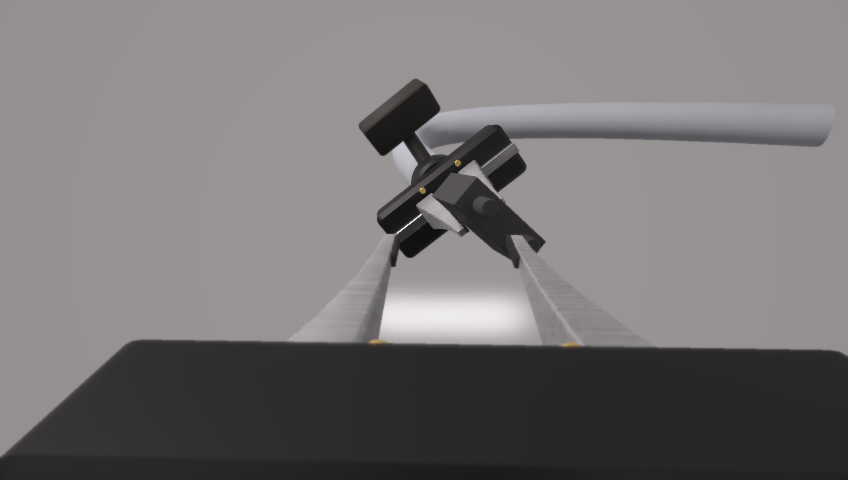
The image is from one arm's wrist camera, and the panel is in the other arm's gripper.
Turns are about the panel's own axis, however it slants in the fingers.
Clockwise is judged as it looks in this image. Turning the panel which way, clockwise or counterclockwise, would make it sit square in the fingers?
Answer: clockwise
